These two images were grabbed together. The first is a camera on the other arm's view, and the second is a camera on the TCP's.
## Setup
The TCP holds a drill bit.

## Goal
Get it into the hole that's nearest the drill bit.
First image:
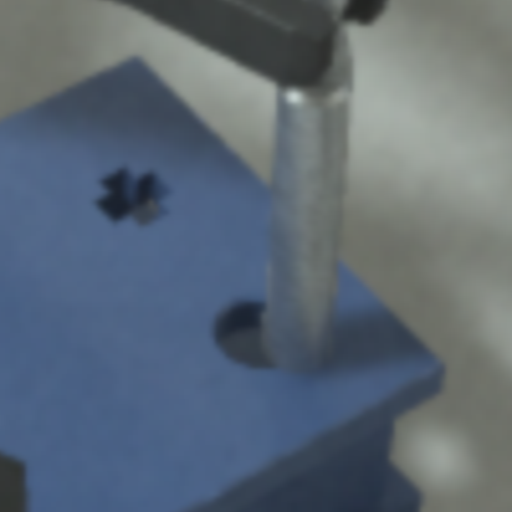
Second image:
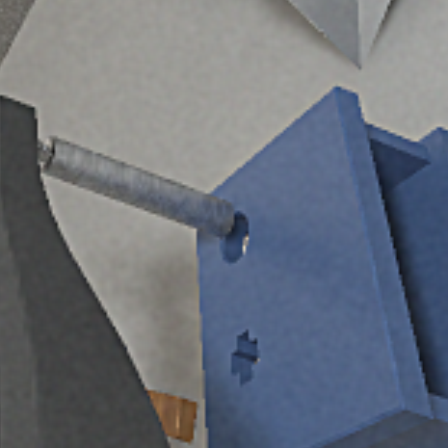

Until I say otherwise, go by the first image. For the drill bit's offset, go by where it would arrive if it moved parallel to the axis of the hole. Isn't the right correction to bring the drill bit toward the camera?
No
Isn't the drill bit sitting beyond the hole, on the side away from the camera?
No
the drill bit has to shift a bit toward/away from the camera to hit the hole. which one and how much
away, 1.8 mm
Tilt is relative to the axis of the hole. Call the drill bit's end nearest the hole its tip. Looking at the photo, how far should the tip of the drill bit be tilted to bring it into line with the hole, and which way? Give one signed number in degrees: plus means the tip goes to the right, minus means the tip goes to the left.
-2°
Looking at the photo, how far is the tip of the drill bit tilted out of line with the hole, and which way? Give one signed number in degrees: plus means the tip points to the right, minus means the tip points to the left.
2°
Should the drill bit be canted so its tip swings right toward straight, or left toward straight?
Left
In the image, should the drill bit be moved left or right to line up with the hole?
Left
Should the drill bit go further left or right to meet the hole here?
left
